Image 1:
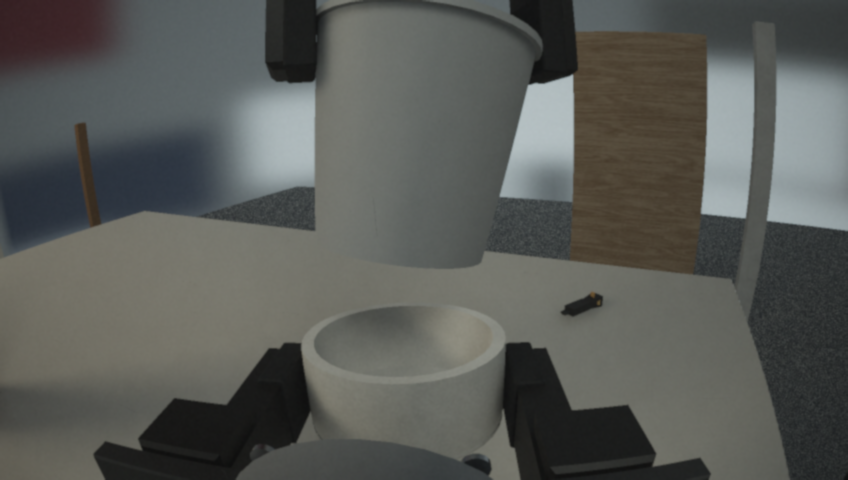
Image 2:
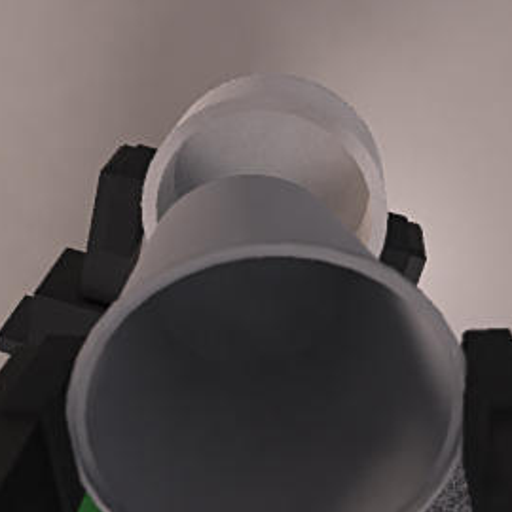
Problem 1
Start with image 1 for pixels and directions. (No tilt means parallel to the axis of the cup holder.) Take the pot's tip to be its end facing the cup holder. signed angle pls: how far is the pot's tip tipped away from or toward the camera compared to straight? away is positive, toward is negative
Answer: -1.6°

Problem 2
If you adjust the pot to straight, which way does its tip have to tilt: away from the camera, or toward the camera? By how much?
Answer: Away from the camera, 1.6 degrees

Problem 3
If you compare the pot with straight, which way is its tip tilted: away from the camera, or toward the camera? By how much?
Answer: Toward the camera, 1.6 degrees

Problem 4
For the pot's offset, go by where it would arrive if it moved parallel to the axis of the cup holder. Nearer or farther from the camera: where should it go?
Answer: farther

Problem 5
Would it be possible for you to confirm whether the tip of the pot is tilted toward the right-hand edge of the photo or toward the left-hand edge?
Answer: It is tilted toward the left-hand edge.

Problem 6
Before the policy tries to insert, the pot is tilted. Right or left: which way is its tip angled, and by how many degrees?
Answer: Left, 9.4 degrees

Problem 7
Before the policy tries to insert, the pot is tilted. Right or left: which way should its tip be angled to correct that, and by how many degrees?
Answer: Right, 9.4 degrees
